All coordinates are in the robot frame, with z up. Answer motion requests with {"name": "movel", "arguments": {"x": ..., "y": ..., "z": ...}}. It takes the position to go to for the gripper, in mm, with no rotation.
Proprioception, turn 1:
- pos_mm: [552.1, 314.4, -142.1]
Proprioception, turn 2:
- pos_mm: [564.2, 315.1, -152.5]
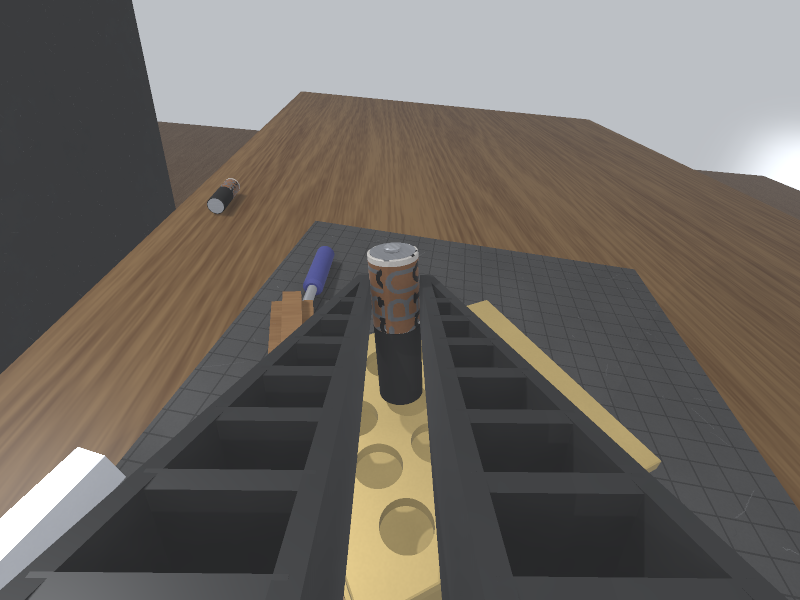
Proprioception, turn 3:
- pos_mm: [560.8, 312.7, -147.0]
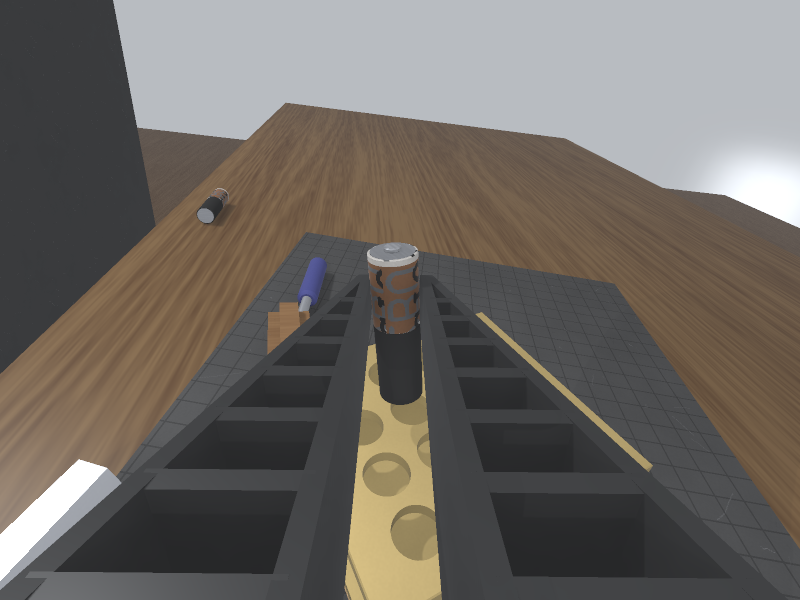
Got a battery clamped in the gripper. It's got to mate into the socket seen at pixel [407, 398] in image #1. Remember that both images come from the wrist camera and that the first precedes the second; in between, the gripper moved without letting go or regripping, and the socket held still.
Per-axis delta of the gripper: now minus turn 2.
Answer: [-3.4, -2.4, 5.5]
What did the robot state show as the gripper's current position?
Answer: [560.8, 312.7, -147.0]
